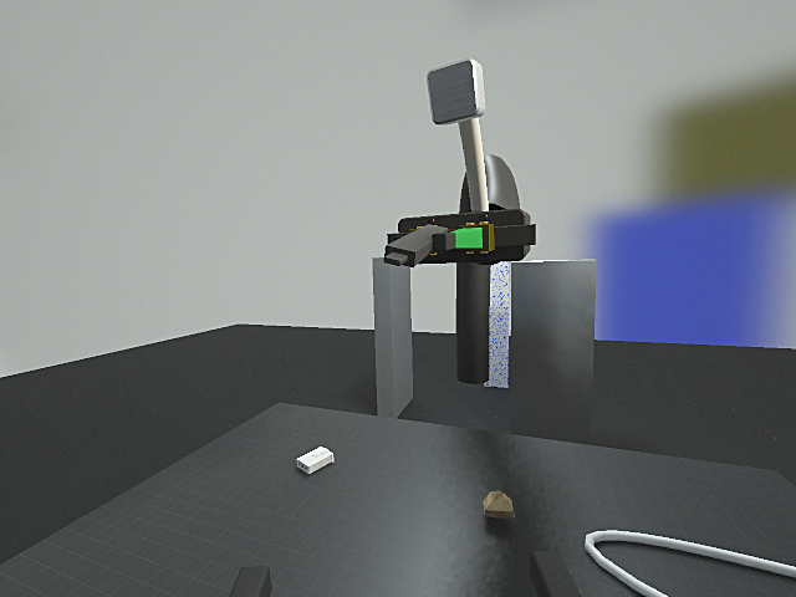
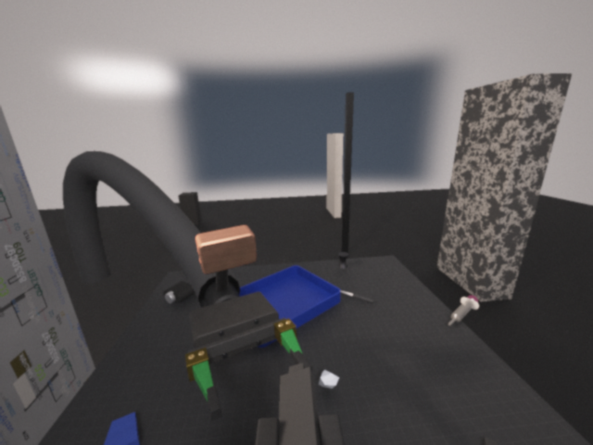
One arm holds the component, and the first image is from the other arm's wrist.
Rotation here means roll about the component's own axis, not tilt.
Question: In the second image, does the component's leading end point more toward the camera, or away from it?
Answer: away
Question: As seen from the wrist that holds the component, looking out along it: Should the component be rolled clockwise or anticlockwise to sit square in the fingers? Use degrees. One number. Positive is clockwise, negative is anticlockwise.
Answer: +15
